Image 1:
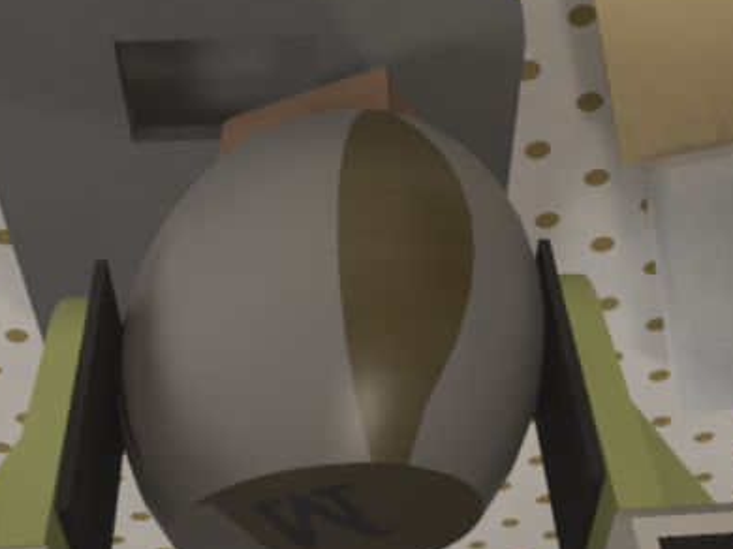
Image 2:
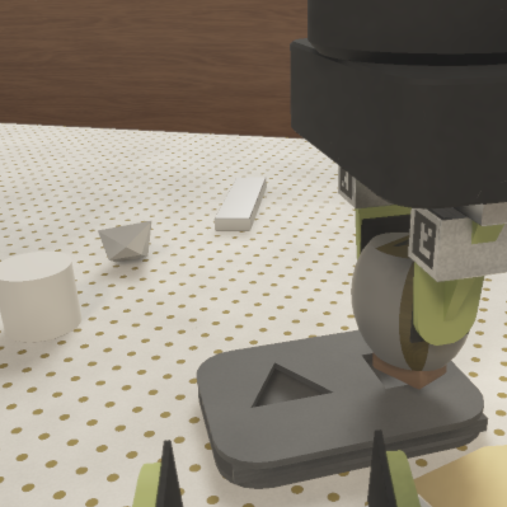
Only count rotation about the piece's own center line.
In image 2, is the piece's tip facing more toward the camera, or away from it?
away

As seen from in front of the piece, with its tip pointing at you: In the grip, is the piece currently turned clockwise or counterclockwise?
clockwise
